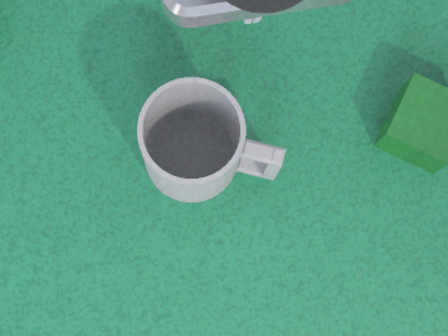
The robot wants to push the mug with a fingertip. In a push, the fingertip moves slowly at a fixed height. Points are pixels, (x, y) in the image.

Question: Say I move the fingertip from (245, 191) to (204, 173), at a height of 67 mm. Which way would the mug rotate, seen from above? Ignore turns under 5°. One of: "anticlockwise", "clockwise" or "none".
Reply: clockwise

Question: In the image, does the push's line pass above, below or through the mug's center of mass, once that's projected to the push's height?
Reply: Below it

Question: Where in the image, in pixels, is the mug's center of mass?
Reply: (200, 147)

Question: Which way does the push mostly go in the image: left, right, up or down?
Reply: left
